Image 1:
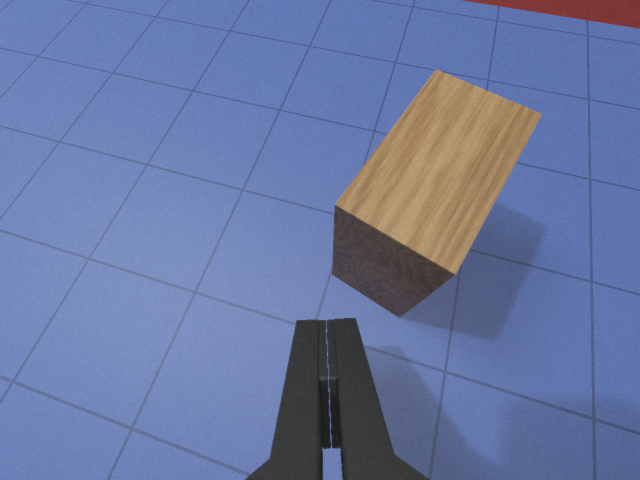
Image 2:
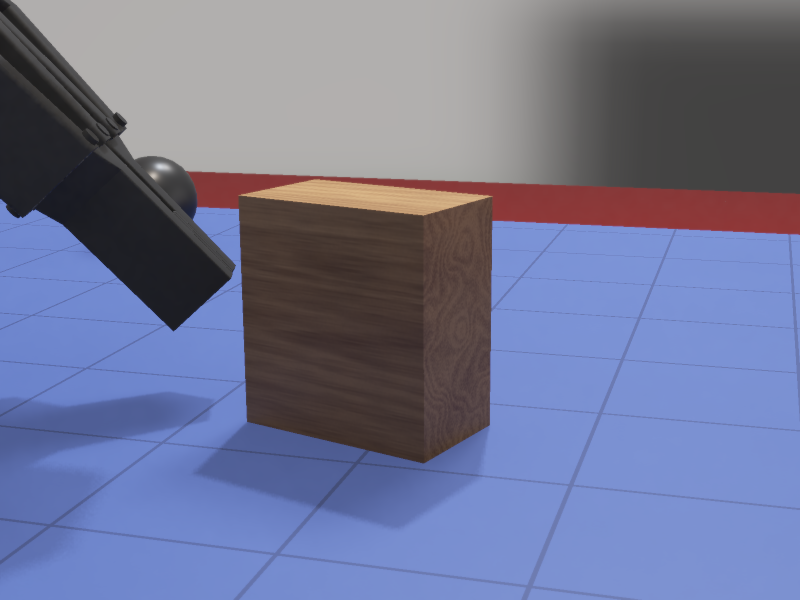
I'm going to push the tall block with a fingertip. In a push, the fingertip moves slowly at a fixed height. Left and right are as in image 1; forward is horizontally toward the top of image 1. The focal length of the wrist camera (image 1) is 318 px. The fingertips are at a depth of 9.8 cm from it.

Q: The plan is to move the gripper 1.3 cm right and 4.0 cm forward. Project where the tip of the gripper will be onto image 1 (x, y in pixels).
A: (364, 231)

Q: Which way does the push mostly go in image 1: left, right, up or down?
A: up

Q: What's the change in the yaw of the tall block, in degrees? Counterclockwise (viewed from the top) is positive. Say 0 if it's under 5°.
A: -18

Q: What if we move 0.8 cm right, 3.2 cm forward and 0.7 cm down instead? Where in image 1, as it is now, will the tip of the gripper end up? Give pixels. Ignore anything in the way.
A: (349, 259)

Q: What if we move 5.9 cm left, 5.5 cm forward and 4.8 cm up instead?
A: (77, 96)

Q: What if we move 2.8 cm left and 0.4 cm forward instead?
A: (236, 337)
